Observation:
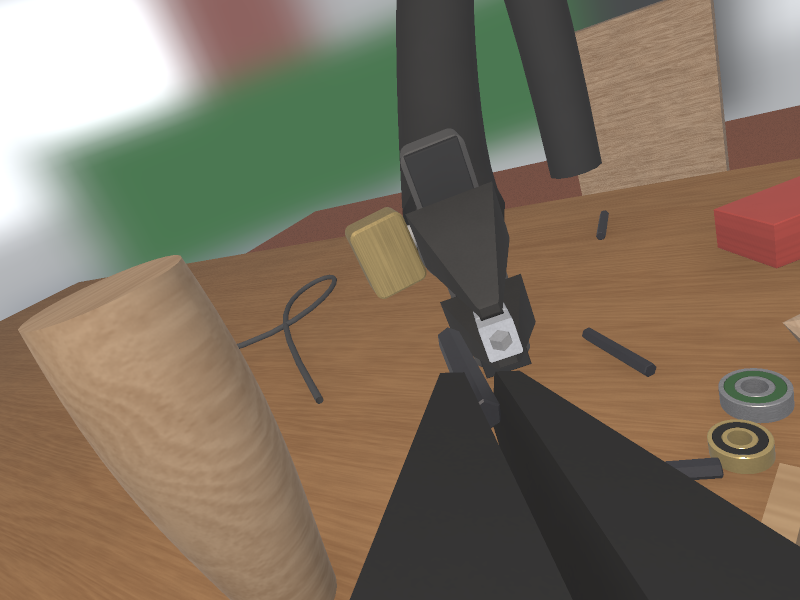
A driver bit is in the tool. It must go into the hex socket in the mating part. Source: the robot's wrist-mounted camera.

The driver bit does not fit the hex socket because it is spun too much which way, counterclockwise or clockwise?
clockwise
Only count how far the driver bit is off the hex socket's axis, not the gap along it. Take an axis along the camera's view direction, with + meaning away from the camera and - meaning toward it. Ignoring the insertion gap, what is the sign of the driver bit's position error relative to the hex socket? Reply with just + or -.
-
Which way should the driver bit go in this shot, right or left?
It should go right.
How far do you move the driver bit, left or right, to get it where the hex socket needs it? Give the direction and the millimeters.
15 mm right
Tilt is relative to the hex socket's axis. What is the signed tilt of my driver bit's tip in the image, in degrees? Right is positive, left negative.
-6°
